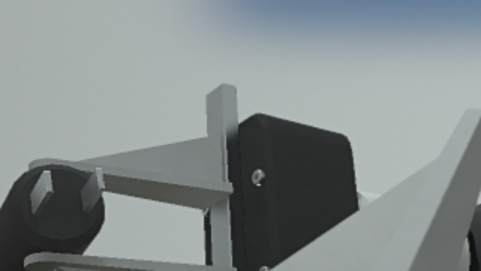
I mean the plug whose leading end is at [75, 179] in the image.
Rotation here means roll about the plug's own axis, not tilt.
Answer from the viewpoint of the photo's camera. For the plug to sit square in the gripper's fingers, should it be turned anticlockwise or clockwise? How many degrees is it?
8° clockwise
